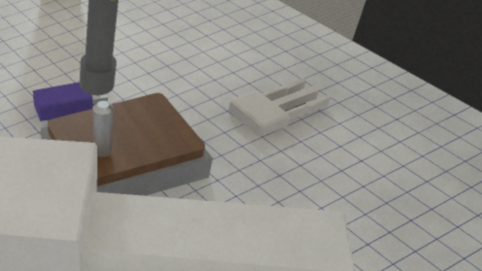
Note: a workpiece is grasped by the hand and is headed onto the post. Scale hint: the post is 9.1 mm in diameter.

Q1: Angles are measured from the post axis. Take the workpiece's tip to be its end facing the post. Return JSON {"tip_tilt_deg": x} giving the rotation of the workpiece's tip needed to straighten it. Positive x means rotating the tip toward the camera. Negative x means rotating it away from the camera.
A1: {"tip_tilt_deg": 5}
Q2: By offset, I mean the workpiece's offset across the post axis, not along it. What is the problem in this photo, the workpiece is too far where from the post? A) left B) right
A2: A
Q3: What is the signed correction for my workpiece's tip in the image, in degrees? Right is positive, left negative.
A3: 3°
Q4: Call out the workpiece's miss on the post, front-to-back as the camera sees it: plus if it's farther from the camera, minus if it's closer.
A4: +2.7 mm
